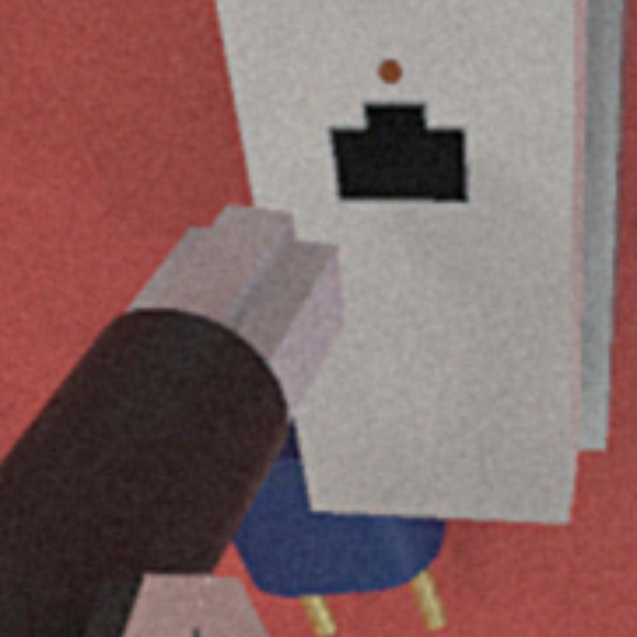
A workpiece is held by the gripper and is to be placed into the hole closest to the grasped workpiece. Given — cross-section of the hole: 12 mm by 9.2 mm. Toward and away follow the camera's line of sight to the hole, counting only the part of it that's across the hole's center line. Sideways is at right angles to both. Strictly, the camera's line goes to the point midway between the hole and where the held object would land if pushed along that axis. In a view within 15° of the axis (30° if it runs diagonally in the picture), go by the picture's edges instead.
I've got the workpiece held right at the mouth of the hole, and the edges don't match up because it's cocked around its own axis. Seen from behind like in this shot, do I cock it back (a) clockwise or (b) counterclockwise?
b
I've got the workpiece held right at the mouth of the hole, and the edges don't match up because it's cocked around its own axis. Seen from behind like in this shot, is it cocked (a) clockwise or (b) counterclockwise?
a
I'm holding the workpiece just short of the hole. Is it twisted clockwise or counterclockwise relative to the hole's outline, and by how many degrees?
Clockwise, 3 degrees.
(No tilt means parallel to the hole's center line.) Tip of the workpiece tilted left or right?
Right
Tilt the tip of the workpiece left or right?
Left
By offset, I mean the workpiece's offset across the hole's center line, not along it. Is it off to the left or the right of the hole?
left
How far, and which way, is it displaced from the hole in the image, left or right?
6.6 mm left
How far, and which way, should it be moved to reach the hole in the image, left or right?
6.6 mm right
